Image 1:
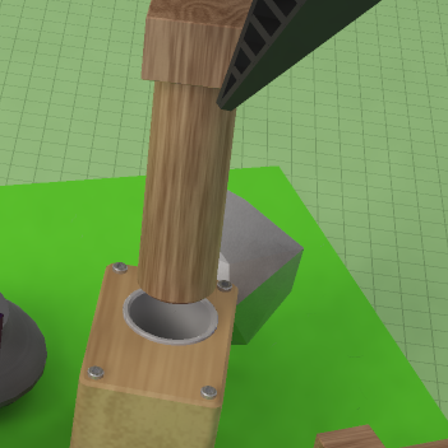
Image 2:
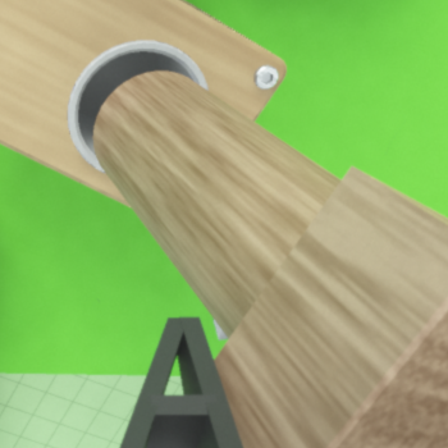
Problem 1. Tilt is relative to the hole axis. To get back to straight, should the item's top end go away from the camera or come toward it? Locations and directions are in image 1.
Toward
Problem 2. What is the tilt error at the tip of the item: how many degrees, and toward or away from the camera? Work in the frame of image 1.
3° toward the camera
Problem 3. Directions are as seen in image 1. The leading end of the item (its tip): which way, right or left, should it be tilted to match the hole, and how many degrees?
Left, 3°
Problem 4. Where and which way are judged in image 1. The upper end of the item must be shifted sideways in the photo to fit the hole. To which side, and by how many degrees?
Right, 3°
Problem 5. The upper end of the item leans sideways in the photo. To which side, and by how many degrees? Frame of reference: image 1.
Left, 3°
